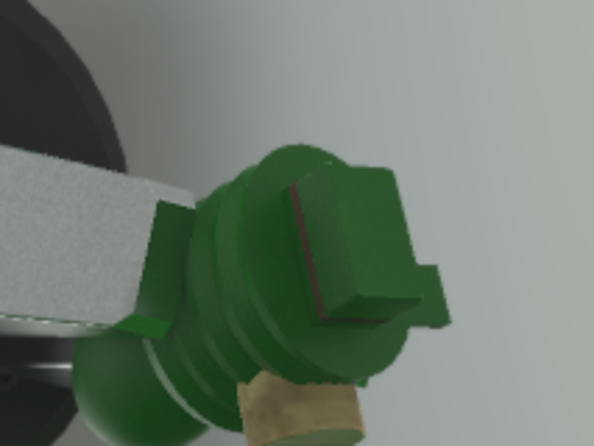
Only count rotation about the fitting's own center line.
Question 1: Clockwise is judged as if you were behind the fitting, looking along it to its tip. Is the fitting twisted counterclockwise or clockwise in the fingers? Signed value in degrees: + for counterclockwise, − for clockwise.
-11
